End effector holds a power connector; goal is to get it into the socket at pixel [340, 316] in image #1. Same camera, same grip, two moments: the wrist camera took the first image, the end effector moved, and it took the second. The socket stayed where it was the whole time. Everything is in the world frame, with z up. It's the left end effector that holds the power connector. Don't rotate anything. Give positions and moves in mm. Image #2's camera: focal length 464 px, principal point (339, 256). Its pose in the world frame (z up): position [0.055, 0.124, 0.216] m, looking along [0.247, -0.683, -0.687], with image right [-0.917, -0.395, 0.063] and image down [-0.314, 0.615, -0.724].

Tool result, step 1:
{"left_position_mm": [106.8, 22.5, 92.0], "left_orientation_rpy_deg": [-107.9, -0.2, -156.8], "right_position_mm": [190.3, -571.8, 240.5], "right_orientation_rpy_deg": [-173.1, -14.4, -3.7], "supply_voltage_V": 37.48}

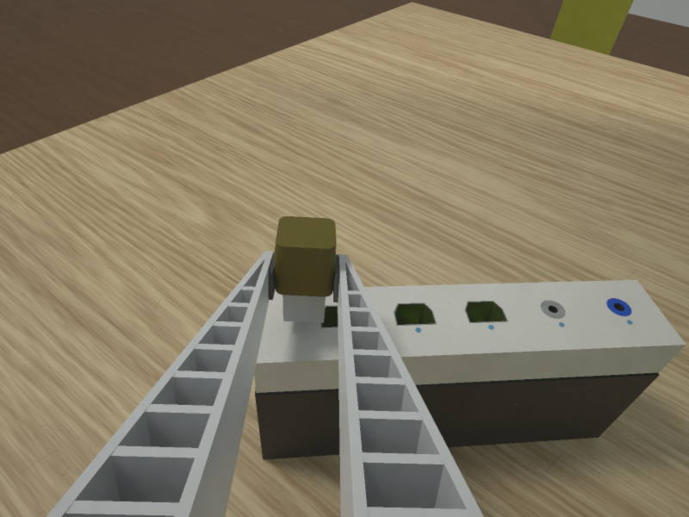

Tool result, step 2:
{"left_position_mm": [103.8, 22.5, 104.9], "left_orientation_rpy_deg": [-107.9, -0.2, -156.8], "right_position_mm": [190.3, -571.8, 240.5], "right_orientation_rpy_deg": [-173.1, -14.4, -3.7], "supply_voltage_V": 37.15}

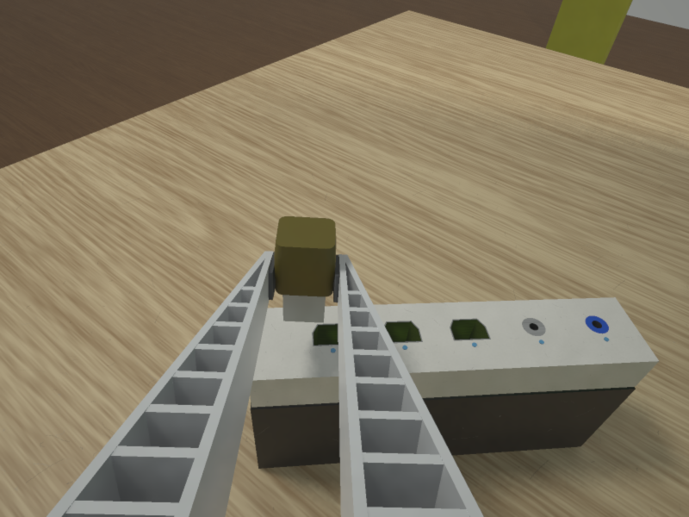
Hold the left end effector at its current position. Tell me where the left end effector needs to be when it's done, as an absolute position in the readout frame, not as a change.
[103.8, 22.5, 104.9]
